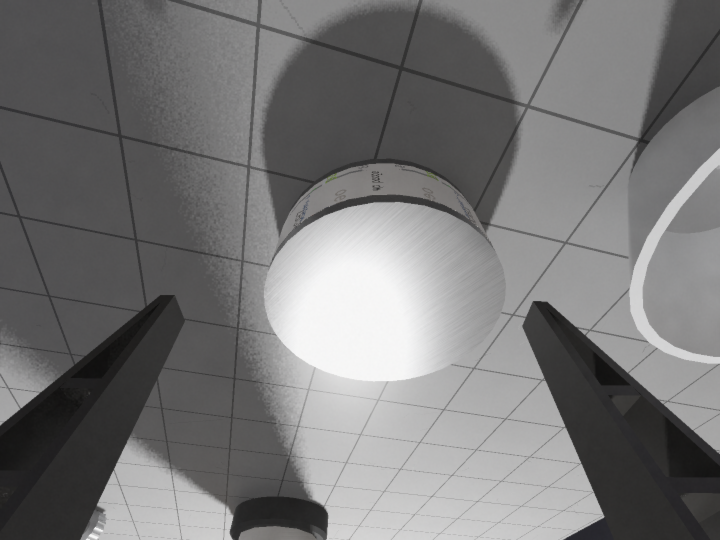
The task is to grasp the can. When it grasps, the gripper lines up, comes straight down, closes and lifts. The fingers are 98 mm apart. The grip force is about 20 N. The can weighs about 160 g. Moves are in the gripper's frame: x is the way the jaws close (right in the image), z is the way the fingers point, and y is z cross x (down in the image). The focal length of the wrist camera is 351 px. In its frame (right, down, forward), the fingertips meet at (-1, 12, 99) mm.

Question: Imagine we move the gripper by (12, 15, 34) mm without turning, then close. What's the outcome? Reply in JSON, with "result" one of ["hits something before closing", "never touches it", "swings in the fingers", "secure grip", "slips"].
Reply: {"result": "secure grip"}

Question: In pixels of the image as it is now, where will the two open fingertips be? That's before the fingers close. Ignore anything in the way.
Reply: (260, 275) and (514, 279)

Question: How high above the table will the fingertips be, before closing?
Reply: 21 mm

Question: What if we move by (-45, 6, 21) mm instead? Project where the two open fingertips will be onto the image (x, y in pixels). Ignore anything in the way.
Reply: (76, 276) and (366, 281)

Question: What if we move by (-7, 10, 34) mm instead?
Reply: (206, 264) and (467, 269)

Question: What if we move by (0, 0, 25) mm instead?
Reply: (210, 256) and (499, 261)

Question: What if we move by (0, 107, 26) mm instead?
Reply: (259, 422) and (445, 424)

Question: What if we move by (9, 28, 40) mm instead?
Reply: (259, 291) and (491, 295)
